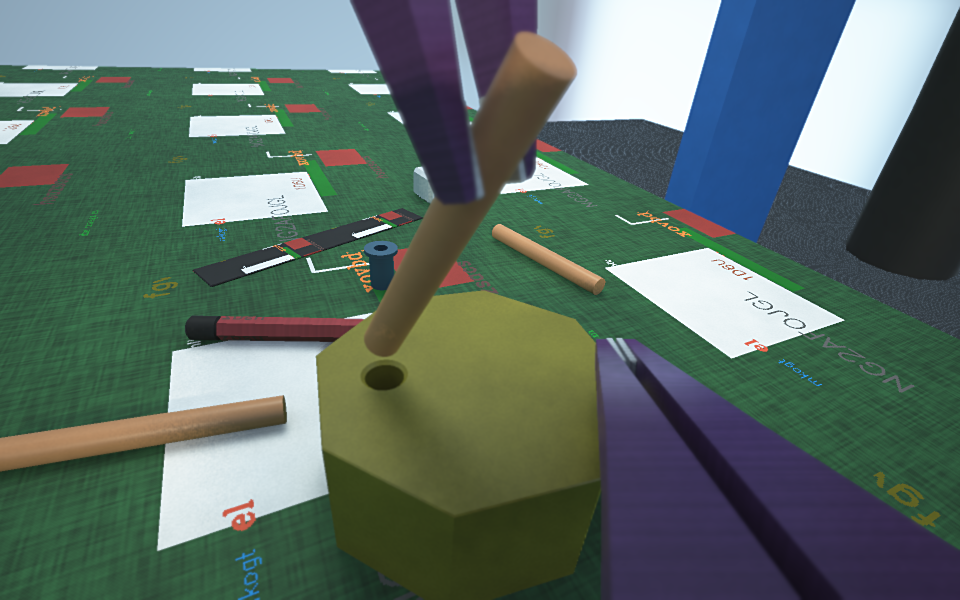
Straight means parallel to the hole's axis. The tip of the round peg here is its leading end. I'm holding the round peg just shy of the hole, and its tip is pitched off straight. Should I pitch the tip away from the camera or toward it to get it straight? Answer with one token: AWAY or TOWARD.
TOWARD

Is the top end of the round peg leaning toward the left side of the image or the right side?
Right side
